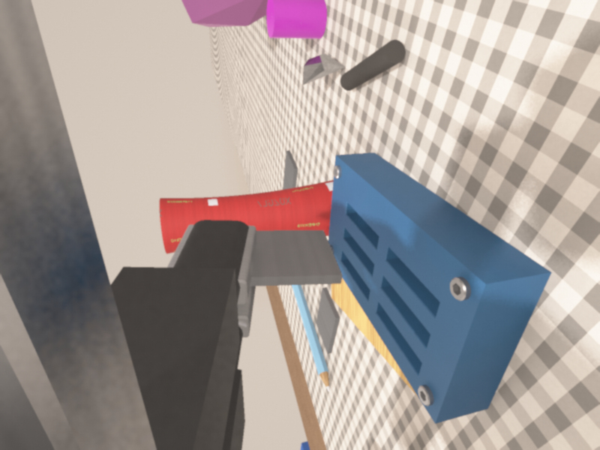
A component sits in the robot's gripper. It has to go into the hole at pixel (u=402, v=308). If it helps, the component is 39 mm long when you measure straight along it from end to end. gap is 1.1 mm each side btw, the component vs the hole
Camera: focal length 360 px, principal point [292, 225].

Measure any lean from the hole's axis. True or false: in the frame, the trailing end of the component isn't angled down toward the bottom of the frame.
True

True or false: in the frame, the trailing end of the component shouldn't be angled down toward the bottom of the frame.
False

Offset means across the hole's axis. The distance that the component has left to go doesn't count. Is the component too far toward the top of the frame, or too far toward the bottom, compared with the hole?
Too far toward the top

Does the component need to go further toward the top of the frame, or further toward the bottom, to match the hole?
Further toward the bottom

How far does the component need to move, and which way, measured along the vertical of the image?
19.9 mm toward the bottom

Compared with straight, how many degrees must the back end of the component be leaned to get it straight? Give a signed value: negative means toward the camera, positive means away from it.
-4°

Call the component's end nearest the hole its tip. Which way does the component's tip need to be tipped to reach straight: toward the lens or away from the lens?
Away from the lens, by 4°.
